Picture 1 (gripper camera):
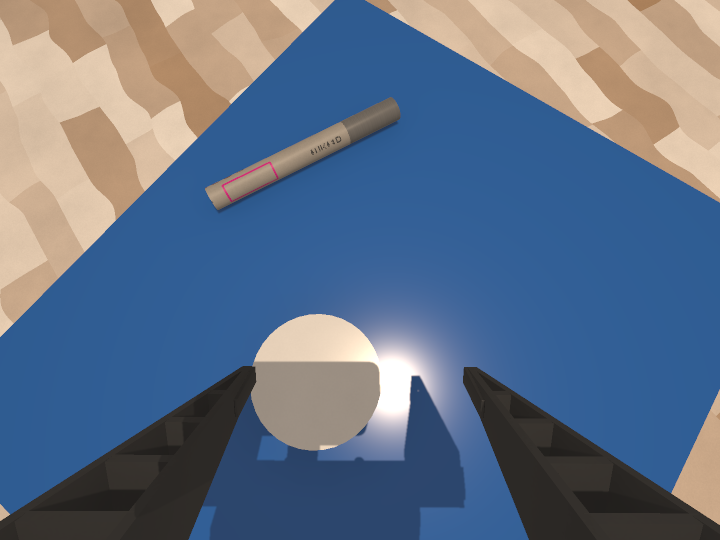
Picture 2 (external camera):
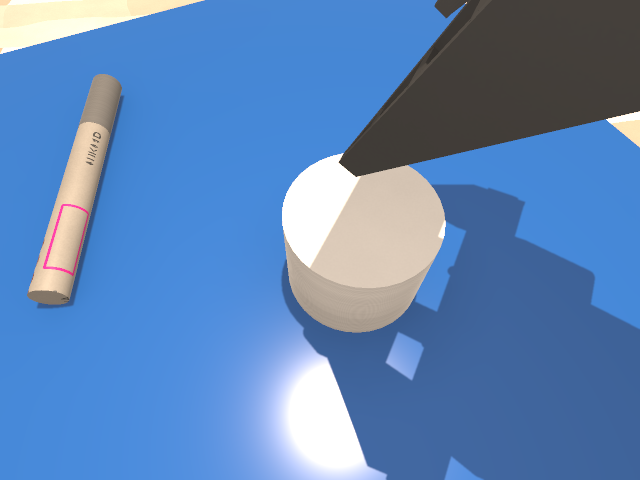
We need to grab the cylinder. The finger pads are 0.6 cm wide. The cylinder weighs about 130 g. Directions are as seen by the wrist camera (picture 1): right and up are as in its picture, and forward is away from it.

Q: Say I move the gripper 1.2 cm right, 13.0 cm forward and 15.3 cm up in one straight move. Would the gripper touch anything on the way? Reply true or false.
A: false

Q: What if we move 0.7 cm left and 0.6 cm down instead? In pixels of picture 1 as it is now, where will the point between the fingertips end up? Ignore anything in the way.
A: (339, 391)

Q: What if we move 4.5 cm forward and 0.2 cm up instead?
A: (359, 344)

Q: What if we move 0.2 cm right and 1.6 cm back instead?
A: (366, 387)

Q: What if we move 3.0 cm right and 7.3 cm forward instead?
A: (414, 339)

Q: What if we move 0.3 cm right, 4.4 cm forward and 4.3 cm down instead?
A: (366, 441)

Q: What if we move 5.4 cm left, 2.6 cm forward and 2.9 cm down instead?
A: (232, 425)
